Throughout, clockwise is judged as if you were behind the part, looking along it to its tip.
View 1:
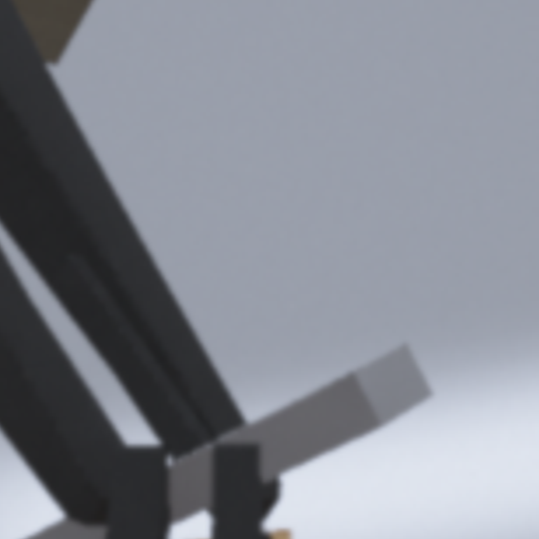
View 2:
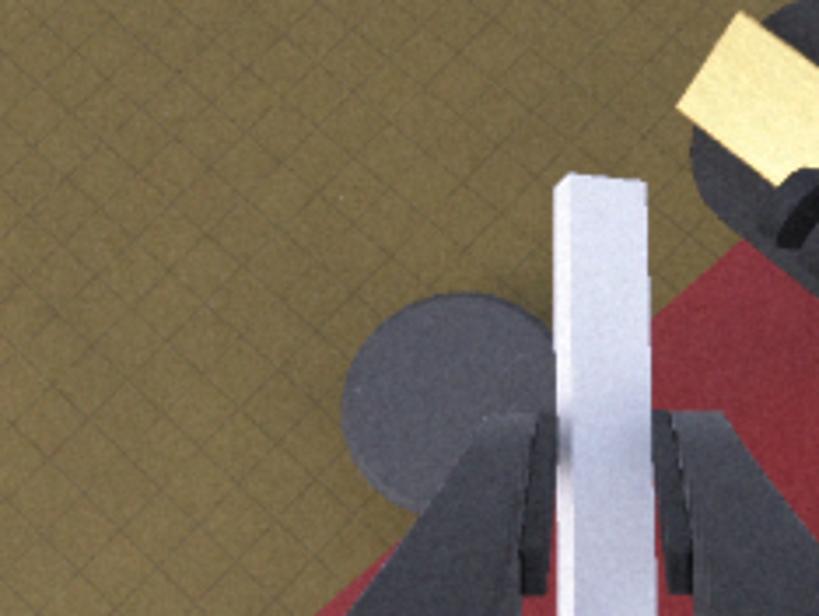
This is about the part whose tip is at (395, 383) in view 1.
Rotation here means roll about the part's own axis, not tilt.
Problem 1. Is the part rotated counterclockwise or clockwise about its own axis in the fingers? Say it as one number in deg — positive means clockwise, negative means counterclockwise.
21
